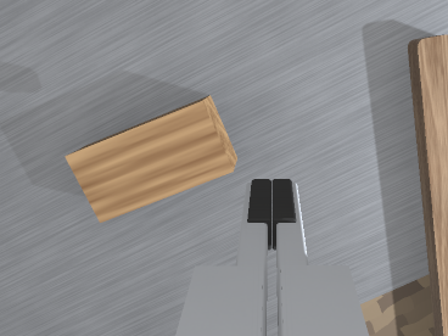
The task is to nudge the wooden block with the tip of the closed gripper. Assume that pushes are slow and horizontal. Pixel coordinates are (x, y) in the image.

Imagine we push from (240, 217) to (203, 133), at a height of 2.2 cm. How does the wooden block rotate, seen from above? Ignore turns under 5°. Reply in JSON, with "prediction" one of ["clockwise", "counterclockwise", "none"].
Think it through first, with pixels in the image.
In the image, it goes mostly up.
The center of mass is at (156, 157). Projected to the push's height, it's at (153, 160).
The push's line passes right of the center of mass.
Pushing up, right of the center of mass, turns it counterclockwise.
Answer: {"prediction": "counterclockwise"}
